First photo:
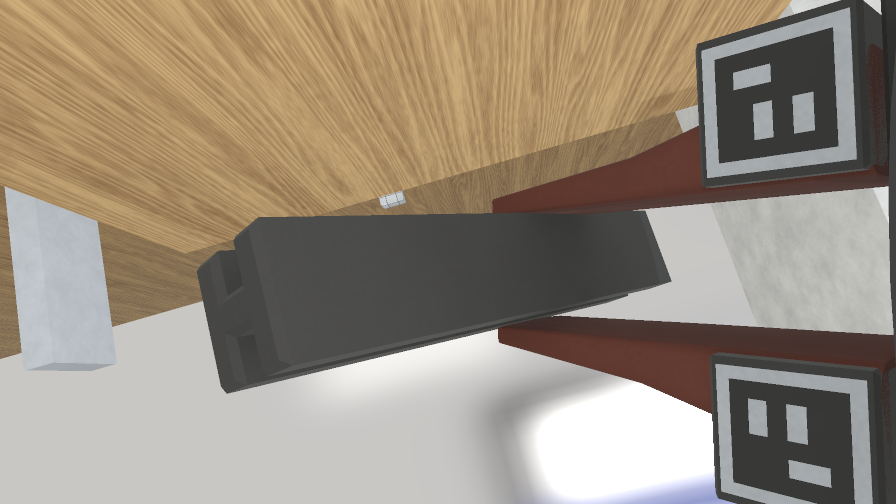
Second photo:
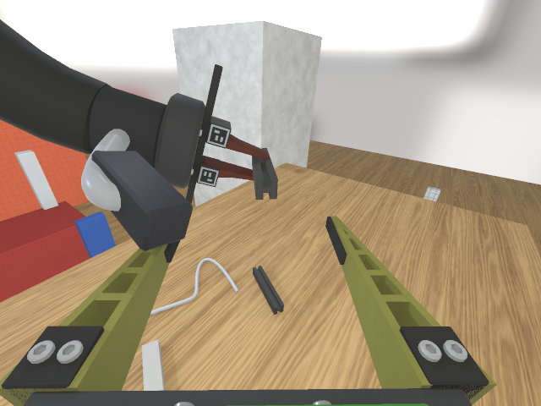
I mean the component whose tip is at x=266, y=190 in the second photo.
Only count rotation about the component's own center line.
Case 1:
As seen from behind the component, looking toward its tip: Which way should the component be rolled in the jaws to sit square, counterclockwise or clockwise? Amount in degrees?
counterclockwise, 18°

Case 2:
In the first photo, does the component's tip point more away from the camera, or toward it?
toward

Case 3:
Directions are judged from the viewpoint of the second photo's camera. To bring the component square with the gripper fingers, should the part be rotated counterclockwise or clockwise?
clockwise

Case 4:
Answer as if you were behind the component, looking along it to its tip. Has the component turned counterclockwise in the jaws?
no
